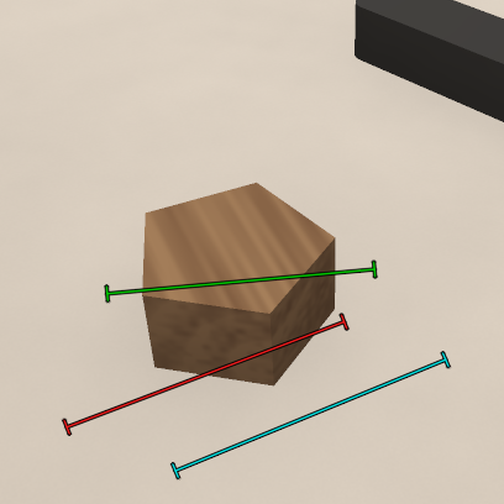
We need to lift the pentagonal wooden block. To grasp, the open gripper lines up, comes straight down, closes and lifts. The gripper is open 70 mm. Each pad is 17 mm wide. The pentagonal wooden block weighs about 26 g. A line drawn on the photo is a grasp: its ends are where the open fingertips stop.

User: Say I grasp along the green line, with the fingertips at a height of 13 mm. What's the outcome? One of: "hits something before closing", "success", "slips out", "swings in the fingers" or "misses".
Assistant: success
